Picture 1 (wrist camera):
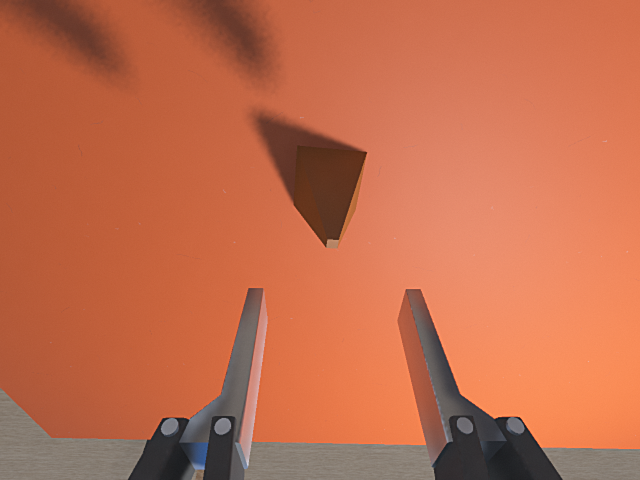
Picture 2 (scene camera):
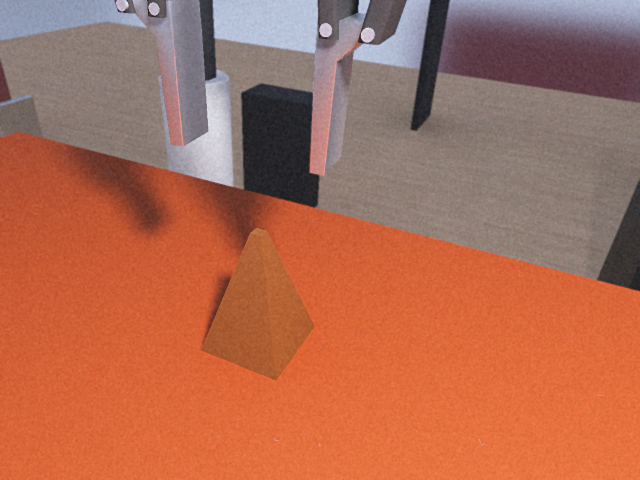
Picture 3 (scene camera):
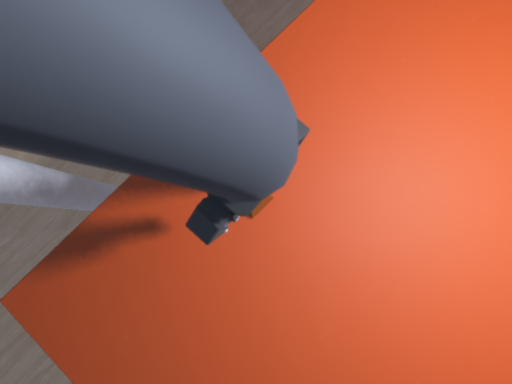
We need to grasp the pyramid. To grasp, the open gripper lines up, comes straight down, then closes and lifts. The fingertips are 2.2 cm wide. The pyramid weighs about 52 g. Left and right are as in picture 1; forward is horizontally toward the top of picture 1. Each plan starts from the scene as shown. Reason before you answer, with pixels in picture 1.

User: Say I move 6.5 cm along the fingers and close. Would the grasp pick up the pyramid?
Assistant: Open fingertips: (278, 218) and (379, 220)
Their height above the table: 4.7 cm
Way in: clear.
The fingers overlap it by 2.3 cm from their tips.
Width at the pads: 2.0 cm
Once gripped, the pads press on it about 15° from head-on.
Weight: about 52 g
Center of mass: (329, 195), 0.0 cm horizontally from the middle of where it's gripped
The pads can hold that.
Answer: Yes

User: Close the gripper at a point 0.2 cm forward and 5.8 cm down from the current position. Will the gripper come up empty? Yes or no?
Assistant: Open fingertips: (276, 224) and (381, 225)
Their height above the table: 5.4 cm
Way in: clear.
The fingers overlap it by 1.5 cm from their tips.
Width at the pads: 1.5 cm
Once gripped, the pads press on it about 15° from head-on.
Weight: about 52 g
Center of mass: (329, 195), 0.0 cm horizontally from the middle of where it's gripped
The pads can hold that.
Answer: No

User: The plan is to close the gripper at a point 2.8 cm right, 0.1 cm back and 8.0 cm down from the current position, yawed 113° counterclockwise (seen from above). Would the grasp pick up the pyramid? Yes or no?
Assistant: Open fingertips: (358, 165) and (384, 239)
Their height above the table: 3.2 cm
Way in: clear.
The fingers overlap it by 1.2 cm from their tips.
They meet a corner or a slope.
That's too steep for friction to hold.
Answer: No

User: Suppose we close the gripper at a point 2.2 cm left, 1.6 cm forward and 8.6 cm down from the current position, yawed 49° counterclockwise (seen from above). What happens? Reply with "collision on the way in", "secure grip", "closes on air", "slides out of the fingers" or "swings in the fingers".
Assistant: Open fingertips: (262, 209) and (324, 143)
Their height above the table: 2.6 cm
Way in: clear.
The fingers overlap it by 1.2 cm from their tips.
They meet a corner or a slope.
That's too steep for friction to hold.
Answer: slides out of the fingers

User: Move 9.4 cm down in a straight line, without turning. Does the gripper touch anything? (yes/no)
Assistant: Path of the gripper's tip: (333, 305) to (327, 193)
Height above the table: 11.2 cm to 1.8 cm
Nothing is in the way.
Answer: no

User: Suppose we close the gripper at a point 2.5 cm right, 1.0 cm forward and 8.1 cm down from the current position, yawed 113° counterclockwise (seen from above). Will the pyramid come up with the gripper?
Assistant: Open fingertips: (354, 146) and (381, 226)
Their height above the table: 3.1 cm
Way in: clear.
The fingers overlap it by 0.9 cm from their tips.
They meet a corner or a slope.
That's too steep for friction to hold.
Answer: No

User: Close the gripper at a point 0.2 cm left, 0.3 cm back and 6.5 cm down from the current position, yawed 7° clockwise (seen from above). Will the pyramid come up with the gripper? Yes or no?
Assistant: Open fingertips: (274, 218) and (374, 228)
Their height above the table: 4.7 cm
Way in: clear.
The fingers overlap it by 2.3 cm from their tips.
Width at the pads: 1.8 cm
Once gripped, the pads press on it about 15° from head-on.
Weight: about 52 g
Center of mass: (329, 195), 0.1 cm horizontally from the middle of where it's gripped
The pads can hold that.
Answer: Yes
